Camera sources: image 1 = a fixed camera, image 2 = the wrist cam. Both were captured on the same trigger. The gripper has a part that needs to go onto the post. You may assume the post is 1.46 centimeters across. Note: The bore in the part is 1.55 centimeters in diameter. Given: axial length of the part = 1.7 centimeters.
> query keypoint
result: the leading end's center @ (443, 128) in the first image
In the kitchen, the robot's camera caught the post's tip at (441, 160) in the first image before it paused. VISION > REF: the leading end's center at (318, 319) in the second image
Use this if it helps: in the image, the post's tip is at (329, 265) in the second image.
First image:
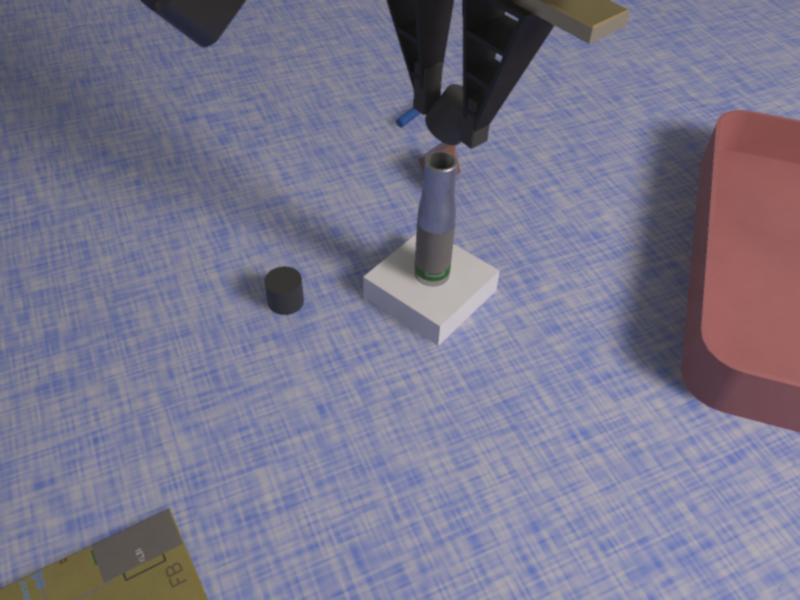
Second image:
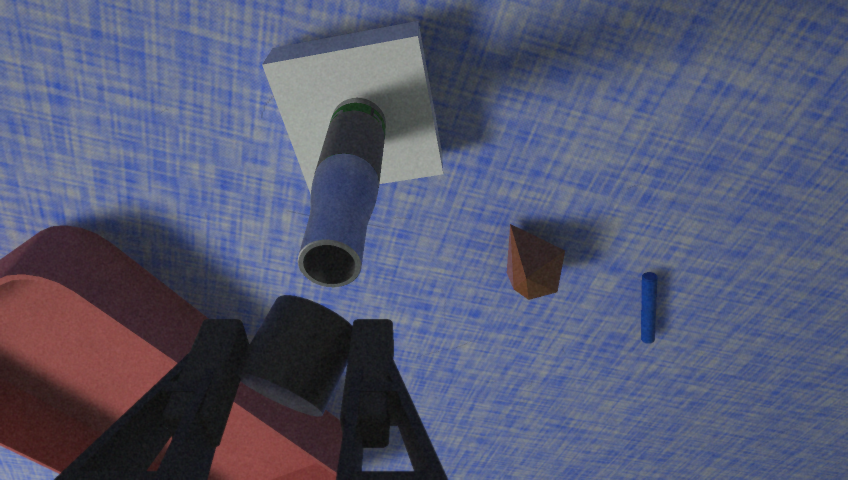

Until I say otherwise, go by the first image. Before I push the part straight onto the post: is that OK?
No. Swing the part's back end 29 degrees to the left and 3 degrees away from the viewer, pivoting on its leading end. Then slide it straight on.
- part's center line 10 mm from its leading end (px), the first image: (456, 112)
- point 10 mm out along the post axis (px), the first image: (442, 141)
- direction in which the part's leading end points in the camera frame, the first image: [-0.49, 0.52, 0.70]
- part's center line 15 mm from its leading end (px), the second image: (282, 386)
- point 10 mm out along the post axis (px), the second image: (323, 295)
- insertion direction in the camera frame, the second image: [0.00, -0.62, 0.78]
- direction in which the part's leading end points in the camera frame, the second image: [0.36, -0.79, 0.49]
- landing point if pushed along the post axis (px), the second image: (329, 264)
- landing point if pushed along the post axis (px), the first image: (440, 160)
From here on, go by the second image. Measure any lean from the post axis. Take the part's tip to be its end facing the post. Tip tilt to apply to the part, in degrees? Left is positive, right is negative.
+16°
